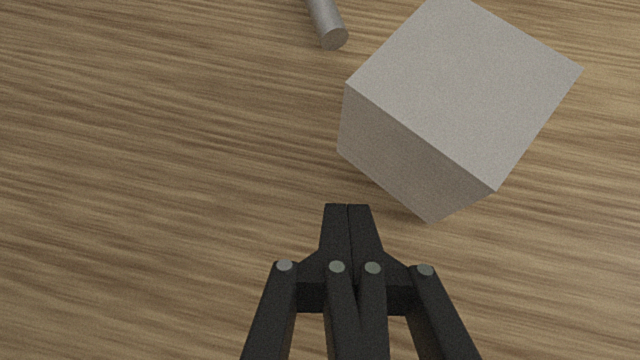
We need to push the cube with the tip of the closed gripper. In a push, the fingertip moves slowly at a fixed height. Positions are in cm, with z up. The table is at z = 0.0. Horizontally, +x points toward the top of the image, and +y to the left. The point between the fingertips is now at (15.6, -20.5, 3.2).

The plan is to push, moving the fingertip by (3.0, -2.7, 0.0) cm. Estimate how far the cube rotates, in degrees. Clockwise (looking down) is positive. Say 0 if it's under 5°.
0

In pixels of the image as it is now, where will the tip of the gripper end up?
(406, 148)
